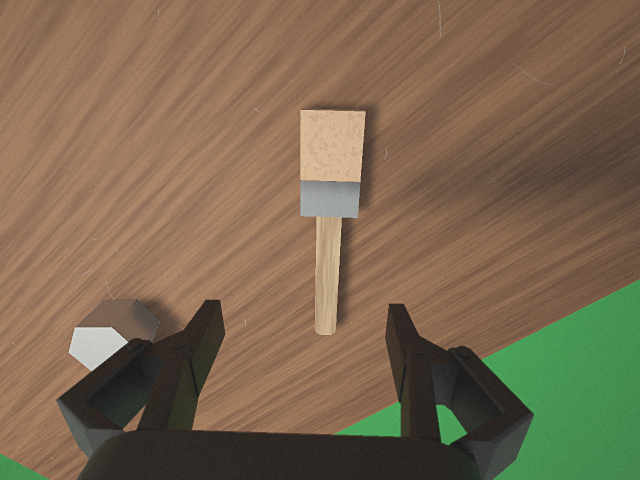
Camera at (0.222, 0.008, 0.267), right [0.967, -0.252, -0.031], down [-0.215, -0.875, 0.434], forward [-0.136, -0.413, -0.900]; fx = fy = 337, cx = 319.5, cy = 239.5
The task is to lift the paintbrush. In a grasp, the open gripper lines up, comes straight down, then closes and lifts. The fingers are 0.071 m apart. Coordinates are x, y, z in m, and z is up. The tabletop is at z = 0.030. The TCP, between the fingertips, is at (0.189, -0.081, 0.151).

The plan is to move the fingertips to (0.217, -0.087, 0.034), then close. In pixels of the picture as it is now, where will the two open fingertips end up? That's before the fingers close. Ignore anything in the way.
(307, 216) and (403, 217)

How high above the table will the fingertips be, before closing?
0.004 m

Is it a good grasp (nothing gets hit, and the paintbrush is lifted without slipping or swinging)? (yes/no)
no

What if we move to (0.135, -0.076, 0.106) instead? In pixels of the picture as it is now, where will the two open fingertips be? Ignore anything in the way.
(154, 278) and (278, 281)

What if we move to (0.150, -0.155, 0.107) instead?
(229, 374) and (337, 377)
